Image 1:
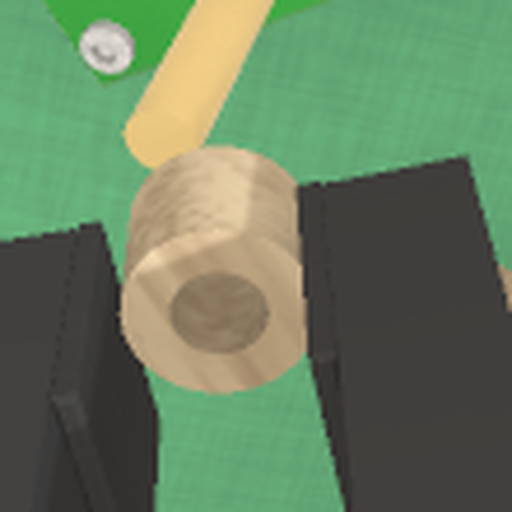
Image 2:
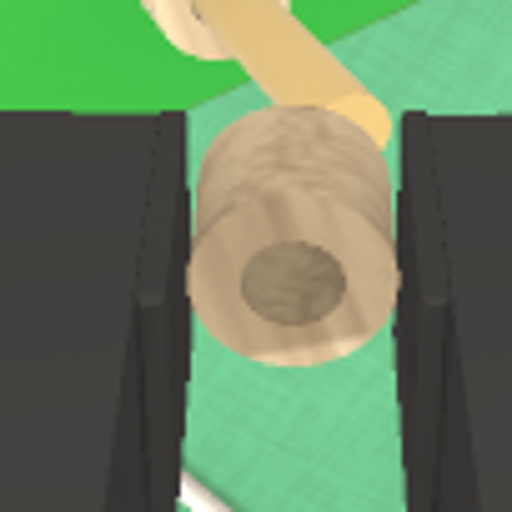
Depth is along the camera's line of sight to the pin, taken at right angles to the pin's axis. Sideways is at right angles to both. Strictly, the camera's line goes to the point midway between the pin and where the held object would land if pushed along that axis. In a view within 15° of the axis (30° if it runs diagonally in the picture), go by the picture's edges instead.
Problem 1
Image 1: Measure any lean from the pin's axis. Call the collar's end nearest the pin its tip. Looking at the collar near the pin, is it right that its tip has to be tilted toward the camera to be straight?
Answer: Yes
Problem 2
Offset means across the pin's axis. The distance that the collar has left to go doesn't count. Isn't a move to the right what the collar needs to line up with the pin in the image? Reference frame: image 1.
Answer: No
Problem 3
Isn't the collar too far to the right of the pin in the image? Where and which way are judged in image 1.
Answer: Yes
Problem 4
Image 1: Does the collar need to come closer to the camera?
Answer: No.
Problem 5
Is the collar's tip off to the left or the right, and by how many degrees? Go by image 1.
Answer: The left, 11°
